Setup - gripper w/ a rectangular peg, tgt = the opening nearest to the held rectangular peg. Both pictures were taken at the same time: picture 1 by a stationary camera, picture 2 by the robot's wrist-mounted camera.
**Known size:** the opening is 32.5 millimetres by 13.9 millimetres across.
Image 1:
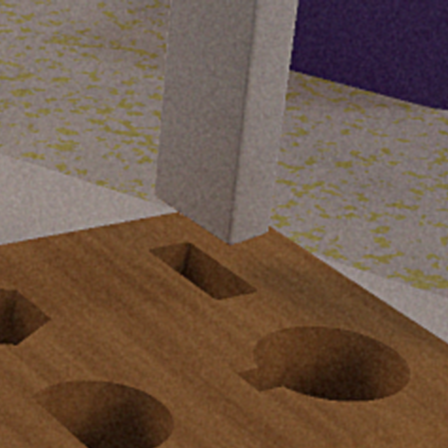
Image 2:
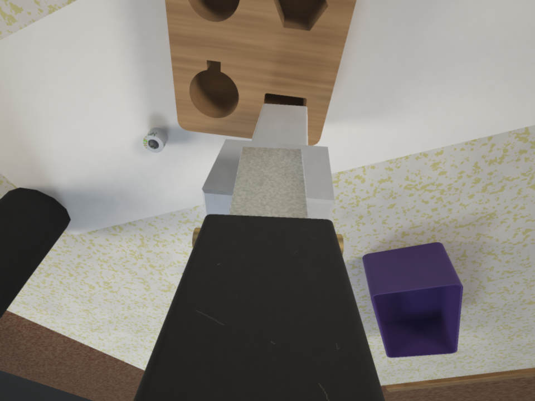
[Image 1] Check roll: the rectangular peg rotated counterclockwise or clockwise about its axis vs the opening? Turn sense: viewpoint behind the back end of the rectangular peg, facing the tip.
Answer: Counterclockwise
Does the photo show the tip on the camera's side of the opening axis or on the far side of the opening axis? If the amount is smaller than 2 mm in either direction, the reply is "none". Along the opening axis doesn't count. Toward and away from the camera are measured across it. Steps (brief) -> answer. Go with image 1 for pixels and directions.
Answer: Image 1: tip at [209, 215], opening at [202, 270]
Image 2: tip at [284, 113], opening at [284, 104]
Let g be the gap along the axis, d the offset away from image 1's camera, and s the offset to the right in image 1
s ≈ -0.1 mm
In image 1 it looks 14.1 mm out along the axis: 0.91 g + 0.42 d = 14.1
In image 2 it looks 0.1 mm across the axis (right is positive): 0.71 d - 0.7 s = 0.1
Solving: g = 15.5 mm, d = 0.0 mm
Answer: none
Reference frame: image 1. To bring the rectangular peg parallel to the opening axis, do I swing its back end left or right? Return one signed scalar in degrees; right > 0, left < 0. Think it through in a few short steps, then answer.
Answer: Tip at [209, 215]
50 mm back along its center line: [229, 33]
If it were straight, that would be at [237, 27]
The difference has a component of 6.8 px left
At about 4.12 px/mm, that's 6.8 / 4.12 = 1.7 mm
Its back end leans asin(1.7 / 50) = 2° that way, so its tip points right
Answer: 2
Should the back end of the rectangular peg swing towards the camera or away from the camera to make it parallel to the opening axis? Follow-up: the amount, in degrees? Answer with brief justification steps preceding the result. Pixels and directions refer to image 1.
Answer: If it were straight, the rectangular peg would be seen about 66° from end-on
It's seen about 61° from end-on
Its back end leans 66 - 61 = 5° towards the camera, so its tip points away from the camera
Answer: 5° away
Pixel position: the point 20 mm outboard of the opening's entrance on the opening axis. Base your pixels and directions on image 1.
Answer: [212, 199]
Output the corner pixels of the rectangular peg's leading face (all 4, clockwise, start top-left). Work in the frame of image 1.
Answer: [157, 197], [190, 186], [263, 234], [229, 245]
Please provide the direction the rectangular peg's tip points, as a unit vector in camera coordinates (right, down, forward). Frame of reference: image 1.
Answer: [0.00, 0.79, 0.62]
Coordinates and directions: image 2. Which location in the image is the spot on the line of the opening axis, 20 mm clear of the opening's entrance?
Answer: [284, 116]
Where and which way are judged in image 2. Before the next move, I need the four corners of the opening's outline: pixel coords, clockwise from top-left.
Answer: [264, 92], [307, 98], [303, 115], [263, 110]
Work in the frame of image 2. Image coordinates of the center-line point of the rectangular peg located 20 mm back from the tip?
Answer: [282, 124]
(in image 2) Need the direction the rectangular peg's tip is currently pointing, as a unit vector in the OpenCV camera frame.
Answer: [0.10, -0.60, 0.79]
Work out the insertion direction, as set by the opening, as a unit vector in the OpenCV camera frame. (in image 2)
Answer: [0.06, -0.67, 0.74]
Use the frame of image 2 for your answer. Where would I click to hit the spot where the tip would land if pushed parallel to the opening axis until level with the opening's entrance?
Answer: [284, 104]
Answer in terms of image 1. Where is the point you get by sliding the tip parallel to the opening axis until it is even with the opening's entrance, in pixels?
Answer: [201, 270]
